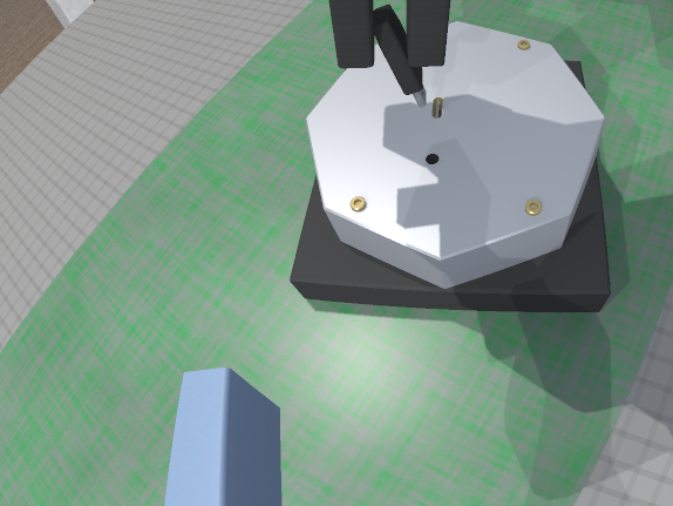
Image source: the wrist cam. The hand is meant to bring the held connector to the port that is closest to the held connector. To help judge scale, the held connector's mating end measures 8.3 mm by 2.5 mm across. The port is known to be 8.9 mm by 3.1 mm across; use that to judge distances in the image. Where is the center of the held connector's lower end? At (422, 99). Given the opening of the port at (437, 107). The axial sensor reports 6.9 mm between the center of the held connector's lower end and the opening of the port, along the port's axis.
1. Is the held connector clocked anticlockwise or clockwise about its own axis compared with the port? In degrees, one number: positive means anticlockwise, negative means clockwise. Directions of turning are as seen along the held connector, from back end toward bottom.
8

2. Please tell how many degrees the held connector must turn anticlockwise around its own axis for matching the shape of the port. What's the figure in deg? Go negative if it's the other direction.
-8

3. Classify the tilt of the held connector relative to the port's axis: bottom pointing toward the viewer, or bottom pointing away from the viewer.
Toward

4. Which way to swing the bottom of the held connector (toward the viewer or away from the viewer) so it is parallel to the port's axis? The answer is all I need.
Away

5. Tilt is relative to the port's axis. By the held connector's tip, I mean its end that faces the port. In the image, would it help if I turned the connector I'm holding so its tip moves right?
No

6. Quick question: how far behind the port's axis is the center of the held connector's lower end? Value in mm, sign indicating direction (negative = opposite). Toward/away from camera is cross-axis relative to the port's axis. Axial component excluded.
-2.1

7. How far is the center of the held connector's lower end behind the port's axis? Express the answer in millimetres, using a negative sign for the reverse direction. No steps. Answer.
-2.1

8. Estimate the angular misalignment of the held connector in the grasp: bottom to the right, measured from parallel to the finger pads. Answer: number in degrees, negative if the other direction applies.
23
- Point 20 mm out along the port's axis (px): (430, 60)
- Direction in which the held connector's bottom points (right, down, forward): [0.40, 0.67, 0.62]
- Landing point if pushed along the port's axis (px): (425, 114)
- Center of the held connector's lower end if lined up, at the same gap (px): (435, 92)
